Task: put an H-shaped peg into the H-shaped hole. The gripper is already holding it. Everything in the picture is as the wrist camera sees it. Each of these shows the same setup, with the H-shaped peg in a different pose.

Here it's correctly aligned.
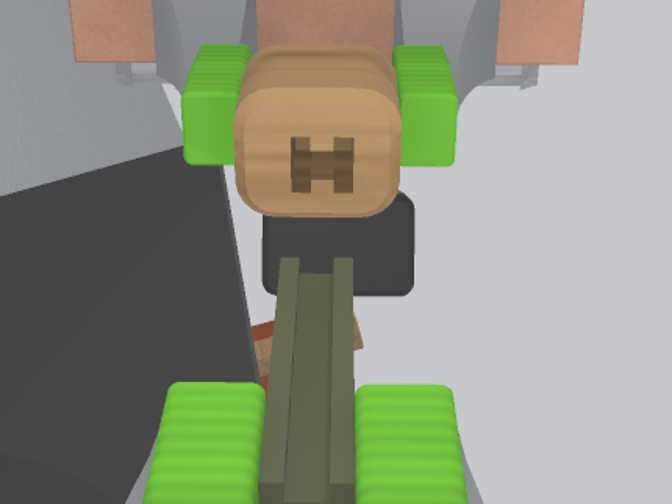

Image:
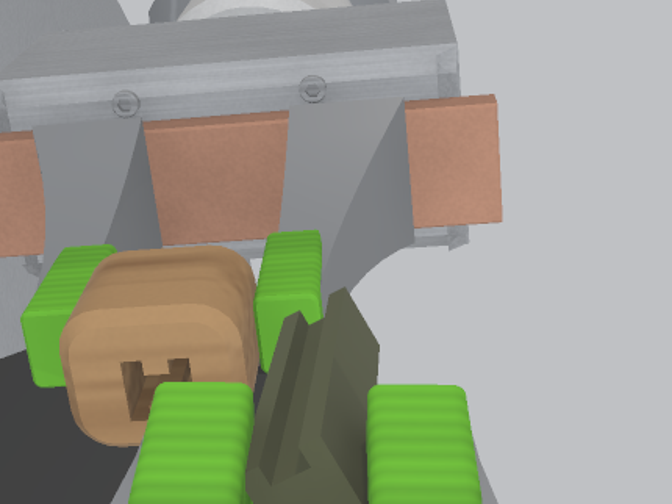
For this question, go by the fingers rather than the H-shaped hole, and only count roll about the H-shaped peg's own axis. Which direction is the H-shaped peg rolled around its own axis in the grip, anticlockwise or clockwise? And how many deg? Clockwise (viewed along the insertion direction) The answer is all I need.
Anticlockwise, 30°

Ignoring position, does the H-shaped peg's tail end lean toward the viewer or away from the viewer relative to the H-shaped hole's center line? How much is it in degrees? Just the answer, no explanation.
Toward, 7°

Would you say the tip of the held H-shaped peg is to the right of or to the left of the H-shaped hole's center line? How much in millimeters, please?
Right, 18 mm
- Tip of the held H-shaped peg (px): [331, 331]
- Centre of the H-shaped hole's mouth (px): [159, 390]

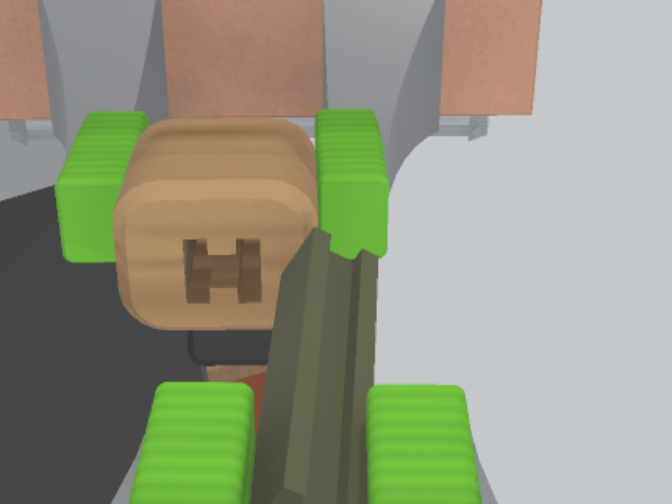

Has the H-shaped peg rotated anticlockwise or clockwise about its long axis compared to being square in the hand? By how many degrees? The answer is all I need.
Clockwise, 28°

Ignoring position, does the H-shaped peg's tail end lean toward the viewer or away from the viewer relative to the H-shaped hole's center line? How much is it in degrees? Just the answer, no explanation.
Away, 8°

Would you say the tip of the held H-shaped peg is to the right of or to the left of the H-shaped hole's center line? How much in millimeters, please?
Right, 12 mm
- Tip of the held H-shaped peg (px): [329, 265]
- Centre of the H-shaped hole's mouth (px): [222, 271]

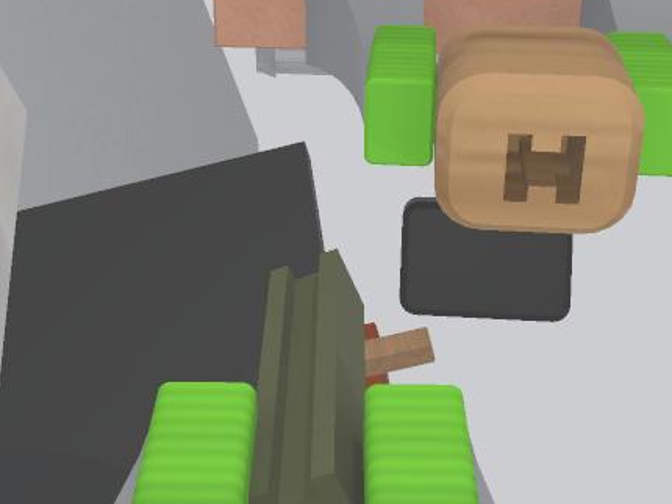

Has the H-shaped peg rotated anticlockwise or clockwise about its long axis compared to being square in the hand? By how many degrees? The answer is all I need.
Anticlockwise, 22°

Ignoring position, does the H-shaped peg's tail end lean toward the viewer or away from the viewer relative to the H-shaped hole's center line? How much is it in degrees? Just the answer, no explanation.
Away, 1°

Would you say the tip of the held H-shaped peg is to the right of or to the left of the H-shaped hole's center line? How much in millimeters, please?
Left, 25 mm
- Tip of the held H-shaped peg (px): [317, 287]
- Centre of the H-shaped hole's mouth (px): [544, 169]

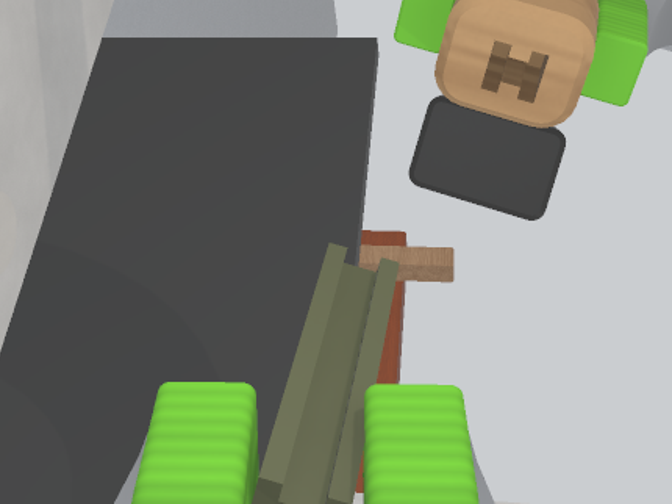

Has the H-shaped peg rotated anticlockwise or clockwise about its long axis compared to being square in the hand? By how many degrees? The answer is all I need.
Clockwise, 12°

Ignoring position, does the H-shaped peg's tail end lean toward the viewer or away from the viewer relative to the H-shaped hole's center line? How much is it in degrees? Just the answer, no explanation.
Toward, 1°

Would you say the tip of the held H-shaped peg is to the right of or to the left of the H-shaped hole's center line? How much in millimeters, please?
Left, 11 mm
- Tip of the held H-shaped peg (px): [356, 280]
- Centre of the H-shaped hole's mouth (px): [514, 72]
